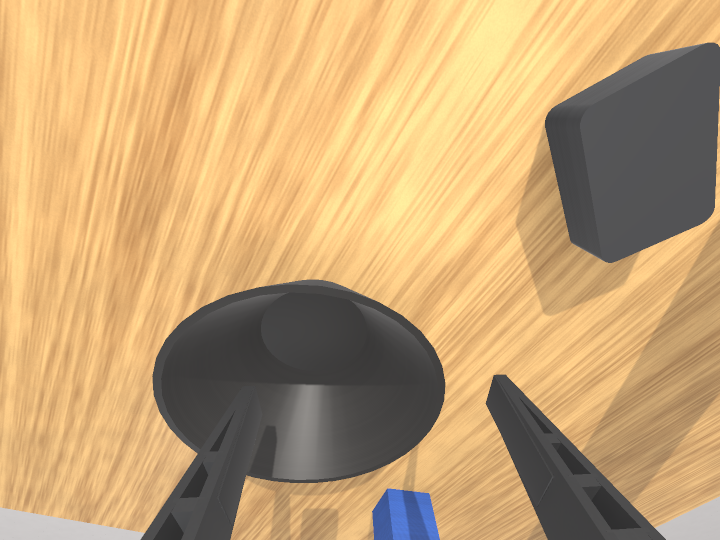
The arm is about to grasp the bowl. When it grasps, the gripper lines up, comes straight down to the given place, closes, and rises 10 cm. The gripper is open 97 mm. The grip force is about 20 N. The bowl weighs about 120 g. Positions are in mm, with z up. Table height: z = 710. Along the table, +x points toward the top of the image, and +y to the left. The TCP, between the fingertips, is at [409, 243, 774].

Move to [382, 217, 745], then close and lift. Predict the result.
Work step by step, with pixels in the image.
Open fingertips: [328, 386] and [502, 378]
Their height above the table: 35 mm
Way in: clear.
The fingers overlap it by 20 mm from their tips.
Width at the pads: 18 mm
Once gripped, the pads press on it about 20° from head-on.
Weight: about 120 g
Center of mass: [311, 357], 58 mm horizontally from the middle of where it's gripped
That's more twist than the pads can resist.
Answer: It swings in the fingers, since they grip too far from its center of mass.
